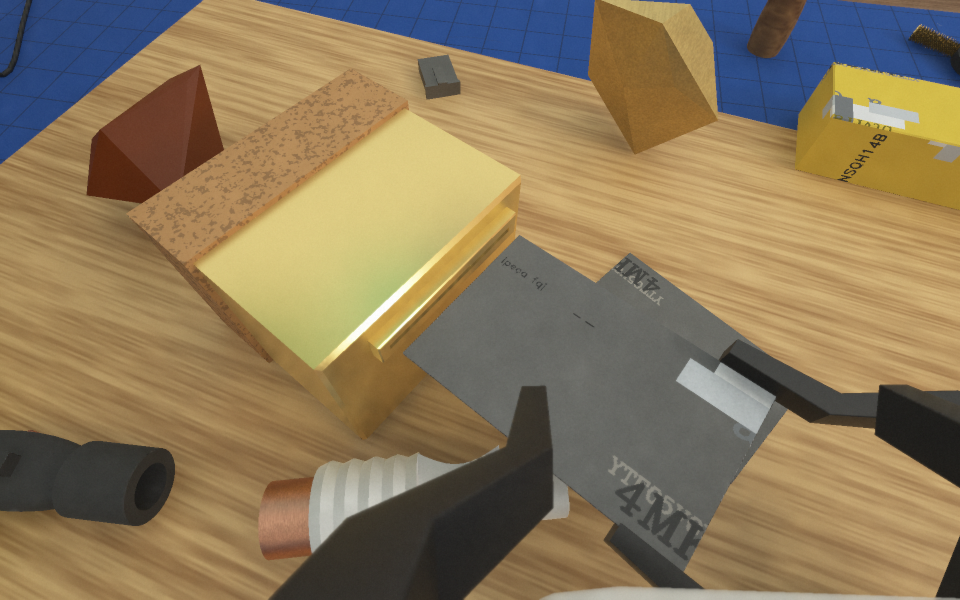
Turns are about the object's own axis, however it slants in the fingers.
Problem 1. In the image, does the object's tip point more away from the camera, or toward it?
Away
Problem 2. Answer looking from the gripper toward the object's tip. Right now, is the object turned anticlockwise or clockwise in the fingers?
Clockwise
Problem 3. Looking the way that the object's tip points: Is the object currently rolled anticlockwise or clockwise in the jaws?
Clockwise
